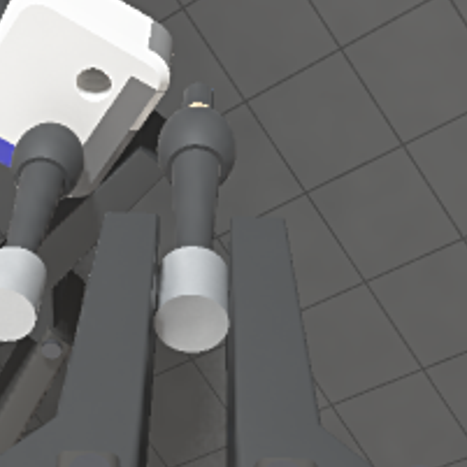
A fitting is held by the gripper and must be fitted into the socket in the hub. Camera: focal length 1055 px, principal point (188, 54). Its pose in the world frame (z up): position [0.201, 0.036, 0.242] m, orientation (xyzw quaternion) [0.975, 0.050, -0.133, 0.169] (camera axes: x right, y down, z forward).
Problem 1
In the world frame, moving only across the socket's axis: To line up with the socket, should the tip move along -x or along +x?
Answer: -x
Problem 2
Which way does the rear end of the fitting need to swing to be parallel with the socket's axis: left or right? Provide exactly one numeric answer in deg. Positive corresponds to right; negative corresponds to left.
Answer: -1
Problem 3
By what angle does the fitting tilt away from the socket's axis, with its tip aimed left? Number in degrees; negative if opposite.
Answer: +1
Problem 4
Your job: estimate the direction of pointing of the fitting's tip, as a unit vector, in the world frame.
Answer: [-0.26, 0.13, -0.96]
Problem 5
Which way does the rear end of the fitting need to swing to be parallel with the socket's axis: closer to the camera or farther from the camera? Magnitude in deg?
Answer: Closer, 1°
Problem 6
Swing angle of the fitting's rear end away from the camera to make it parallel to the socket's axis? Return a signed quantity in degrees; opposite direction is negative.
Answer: -1
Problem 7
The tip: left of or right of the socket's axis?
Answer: Right
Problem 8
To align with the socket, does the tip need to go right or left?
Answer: Left
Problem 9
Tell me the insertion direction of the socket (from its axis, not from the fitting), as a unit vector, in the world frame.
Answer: [-0.24, 0.11, -0.96]
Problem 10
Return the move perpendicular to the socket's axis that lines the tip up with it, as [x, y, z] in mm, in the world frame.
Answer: [-21.0, 0.6, 5.4]
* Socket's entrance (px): (93, 84)
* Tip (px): (198, 94)
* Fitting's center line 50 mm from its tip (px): (193, 245)
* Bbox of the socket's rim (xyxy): [76, 69, 110, 99]
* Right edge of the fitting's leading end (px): (211, 96)
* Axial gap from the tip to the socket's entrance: 0.0002 m
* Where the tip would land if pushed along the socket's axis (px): (198, 93)
